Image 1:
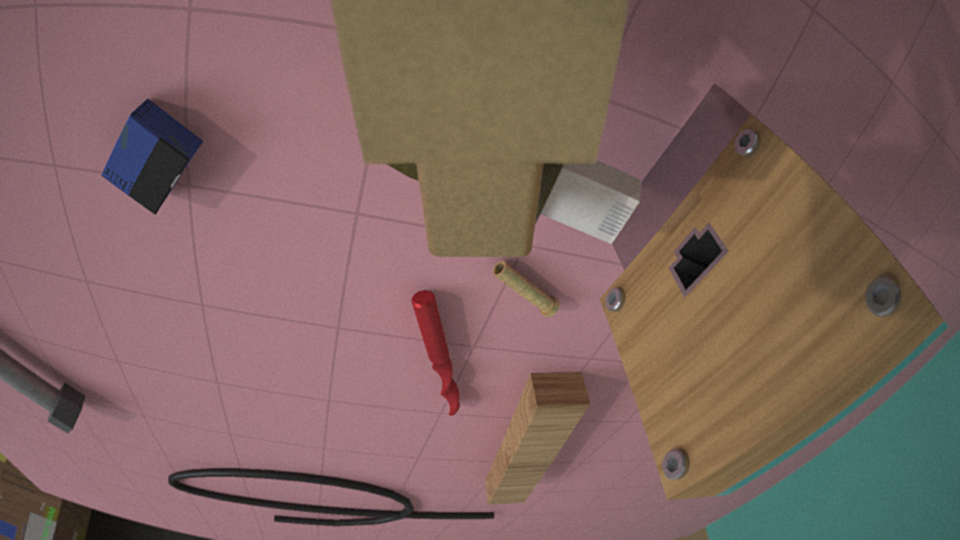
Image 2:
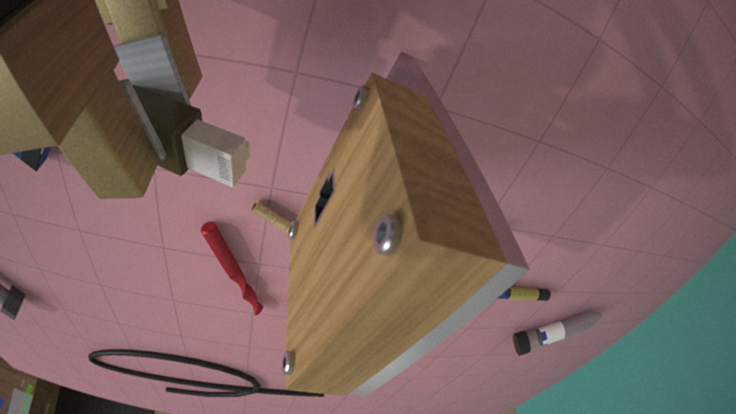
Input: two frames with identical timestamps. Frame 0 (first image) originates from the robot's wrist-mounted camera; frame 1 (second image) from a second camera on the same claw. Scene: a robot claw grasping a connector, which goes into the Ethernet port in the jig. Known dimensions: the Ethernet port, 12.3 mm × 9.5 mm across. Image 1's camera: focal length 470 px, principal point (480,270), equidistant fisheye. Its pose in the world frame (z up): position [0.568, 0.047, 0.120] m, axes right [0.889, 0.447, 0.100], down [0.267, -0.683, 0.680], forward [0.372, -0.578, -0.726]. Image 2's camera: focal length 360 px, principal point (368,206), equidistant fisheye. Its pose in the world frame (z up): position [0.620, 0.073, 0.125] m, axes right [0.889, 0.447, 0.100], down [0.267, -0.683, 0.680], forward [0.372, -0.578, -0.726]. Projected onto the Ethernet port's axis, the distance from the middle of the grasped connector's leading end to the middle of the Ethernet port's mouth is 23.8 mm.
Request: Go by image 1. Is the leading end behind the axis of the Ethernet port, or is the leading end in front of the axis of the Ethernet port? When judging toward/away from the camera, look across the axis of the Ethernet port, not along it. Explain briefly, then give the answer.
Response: Image 1: leading end at (627,212), Ethernet port at (697,259)
Image 2: leading end at (239,163), Ethernet port at (324,198)
Let g be the gap along the axis, d the offset away from image 1's camera, and s the offset downward in image 1
s ≈ -2.8 mm
In image 1 it looks 15.4 mm out along the axis: 0.69 g + 0.72 d + 0.01 s = 15.4
In image 2 it looks 22.5 mm out along the axis: 0.97 g + 0.25 d + 0.06 s = 22.5
Solving: g = 23.7 mm, d = -1.3 mm
So: In front
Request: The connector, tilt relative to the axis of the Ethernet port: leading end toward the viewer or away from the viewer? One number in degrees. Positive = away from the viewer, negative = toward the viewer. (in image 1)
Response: -23
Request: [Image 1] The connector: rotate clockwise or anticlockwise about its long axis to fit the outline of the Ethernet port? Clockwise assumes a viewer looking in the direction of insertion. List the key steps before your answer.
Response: Across its leading end, its midline runs from (613,233) to (641,190)
Matched to the Ethernet port, that would run from (613,236) to (641,187)
So it's rolled about 13° clockwise
So: Anticlockwise
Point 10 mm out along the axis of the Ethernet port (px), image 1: (666,246)
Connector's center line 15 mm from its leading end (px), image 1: (553,180)
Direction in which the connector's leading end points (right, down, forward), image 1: [0.93, 0.37, -0.01]
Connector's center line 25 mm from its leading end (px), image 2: (162,131)
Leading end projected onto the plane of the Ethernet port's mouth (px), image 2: (328,190)
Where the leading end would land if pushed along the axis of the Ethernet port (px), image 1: (706,250)
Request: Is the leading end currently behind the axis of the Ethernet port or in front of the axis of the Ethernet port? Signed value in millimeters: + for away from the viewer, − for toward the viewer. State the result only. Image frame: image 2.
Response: -2.0
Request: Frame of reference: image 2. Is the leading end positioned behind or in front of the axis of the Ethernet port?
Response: In front
